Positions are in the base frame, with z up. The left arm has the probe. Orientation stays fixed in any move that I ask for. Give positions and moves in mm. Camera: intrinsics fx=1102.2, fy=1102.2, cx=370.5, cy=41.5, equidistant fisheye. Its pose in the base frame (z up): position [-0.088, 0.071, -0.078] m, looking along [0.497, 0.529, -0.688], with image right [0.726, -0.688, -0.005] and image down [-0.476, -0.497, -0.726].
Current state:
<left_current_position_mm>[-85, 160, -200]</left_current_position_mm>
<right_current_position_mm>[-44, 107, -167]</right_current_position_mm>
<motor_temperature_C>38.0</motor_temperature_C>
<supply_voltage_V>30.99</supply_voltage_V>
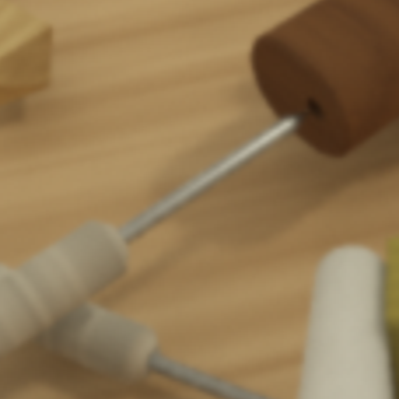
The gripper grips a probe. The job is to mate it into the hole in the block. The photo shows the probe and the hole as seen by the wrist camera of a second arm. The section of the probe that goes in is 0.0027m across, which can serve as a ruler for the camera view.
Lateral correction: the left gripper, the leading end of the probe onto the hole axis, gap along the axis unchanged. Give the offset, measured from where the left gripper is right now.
[0, 0, 0]

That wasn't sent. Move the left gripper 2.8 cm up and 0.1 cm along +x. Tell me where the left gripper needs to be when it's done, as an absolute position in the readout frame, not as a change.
[-84, 160, -172]

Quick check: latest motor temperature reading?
38.0 C
